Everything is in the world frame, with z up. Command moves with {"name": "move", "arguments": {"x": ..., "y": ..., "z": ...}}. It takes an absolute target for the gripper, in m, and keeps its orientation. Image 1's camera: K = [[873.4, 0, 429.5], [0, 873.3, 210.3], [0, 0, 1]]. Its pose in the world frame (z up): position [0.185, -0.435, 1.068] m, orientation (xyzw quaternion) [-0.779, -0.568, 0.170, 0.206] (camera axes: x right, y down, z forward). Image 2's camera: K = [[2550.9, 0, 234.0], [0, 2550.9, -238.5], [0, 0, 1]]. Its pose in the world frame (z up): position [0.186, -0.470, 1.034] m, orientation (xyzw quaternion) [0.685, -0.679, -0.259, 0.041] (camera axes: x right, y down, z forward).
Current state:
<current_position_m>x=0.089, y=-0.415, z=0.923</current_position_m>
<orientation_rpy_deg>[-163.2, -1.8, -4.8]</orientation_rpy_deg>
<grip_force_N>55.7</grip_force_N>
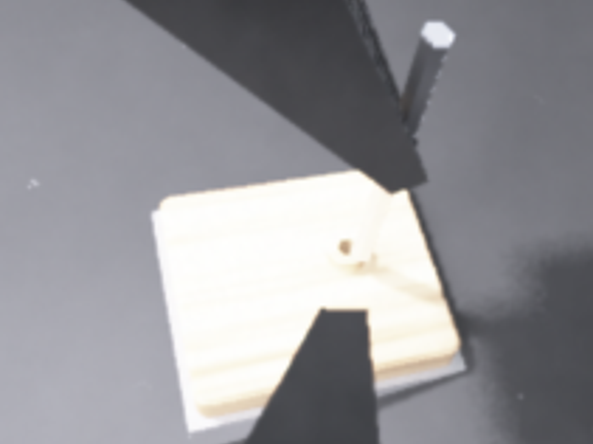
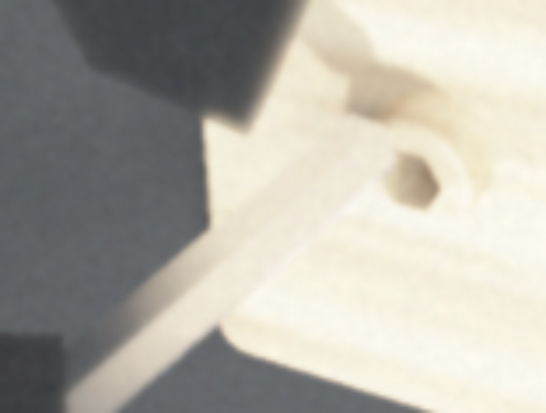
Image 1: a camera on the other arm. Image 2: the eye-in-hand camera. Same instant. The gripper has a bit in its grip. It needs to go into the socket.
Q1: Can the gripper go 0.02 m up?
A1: {"name": "move", "arguments": {"x": 0.089, "y": -0.415, "z": 0.943}}
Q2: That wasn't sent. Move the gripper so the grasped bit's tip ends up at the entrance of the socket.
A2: {"name": "move", "arguments": {"x": 0.085, "y": -0.418, "z": 0.921}}
